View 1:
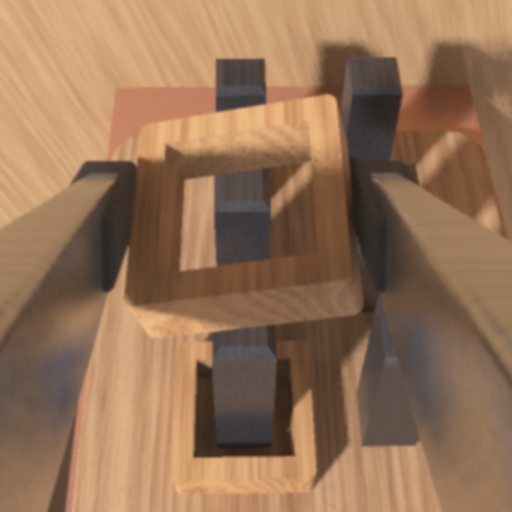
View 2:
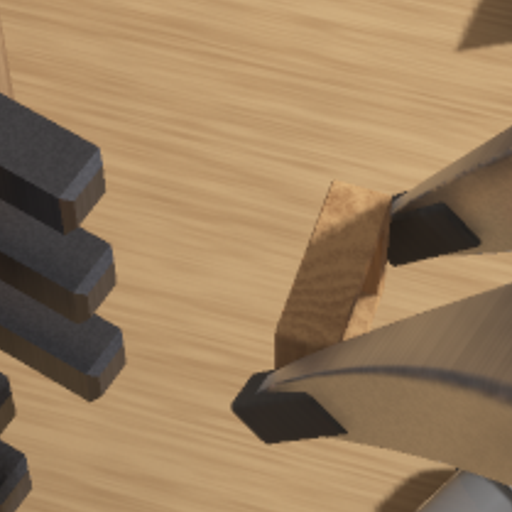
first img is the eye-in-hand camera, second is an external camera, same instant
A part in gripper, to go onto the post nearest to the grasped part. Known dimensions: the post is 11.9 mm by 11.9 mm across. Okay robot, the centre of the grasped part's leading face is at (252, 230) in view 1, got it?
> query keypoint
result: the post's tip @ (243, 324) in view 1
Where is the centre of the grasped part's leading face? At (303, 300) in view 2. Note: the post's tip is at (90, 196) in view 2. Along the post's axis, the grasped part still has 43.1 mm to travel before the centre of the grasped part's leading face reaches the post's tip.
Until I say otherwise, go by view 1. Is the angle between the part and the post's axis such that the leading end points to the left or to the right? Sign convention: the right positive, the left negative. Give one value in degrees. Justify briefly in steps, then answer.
Leading end at (252, 230)
10 mm back along its center line: (235, 192)
If it were straight, that would be at (253, 190)
The difference has a component of 17.9 px to the left
At about 7.32 px/mm, that's 17.9 / 7.32 = 2.4 mm
Its back end leans asin(2.4 / 10) = 14° that way, so its leading end points to the right
Answer: 14
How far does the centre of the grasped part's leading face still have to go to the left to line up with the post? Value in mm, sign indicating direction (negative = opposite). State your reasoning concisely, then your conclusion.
Leading end at (252, 230), post at (243, 324)
Gap along the axis ≈ 43.1 mm
Pushed straight on, it lands at (250, 361)
Its miss has a component of 7.2 px to the right
Scale that way ≈ 5.45 px/mm
Offset = 7.2 / 5.45 = 1.3 mm
Answer: 1.3
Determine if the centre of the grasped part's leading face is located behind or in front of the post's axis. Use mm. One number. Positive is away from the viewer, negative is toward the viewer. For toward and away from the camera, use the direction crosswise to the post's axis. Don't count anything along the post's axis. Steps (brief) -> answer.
View 1: leading end at (252, 230), post at (243, 324)
View 2: leading end at (303, 300), post at (90, 196)
Let g be the gap along the axis, d the offset away from view 1's camera, and s the offset to the right in view 1
s ≈ 1.3 mm
In view 1 it looks 12.9 mm out along the axis: 0.45 g + 0.89 d - 0.01 s = 12.9
In view 2 it looks 37.9 mm out along the axis: 0.94 g + 0.31 d - 0.16 s = 37.9
Solving: g = 42.9 mm, d = -7.2 mm
Answer: -7.2
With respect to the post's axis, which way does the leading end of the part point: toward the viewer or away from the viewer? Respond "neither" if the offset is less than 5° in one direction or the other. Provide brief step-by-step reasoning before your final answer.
Leading end at (252, 230)
10 mm back along its center line: (235, 192)
If it were straight, that would be at (253, 190)
The difference has a component of 0.8 px toward the viewer
At about 6.09 px/mm, that's 0.8 / 6.09 = 0.1 mm
Its back end leans asin(0.1 / 10) = 1° that way, so its leading end points away from the viewer
Answer: neither
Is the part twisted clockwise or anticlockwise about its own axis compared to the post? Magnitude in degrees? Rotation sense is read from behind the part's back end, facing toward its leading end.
1° clockwise
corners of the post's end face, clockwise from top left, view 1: (221, 303), (265, 302), (267, 345), (220, 346)
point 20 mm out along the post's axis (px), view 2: (189, 251)
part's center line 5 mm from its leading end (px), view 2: (332, 309)
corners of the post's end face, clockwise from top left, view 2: (103, 164), (106, 191), (77, 227), (74, 201)
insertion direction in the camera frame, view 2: [-0.83, -0.48, 0.27]
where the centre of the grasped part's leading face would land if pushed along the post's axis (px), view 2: (83, 178)
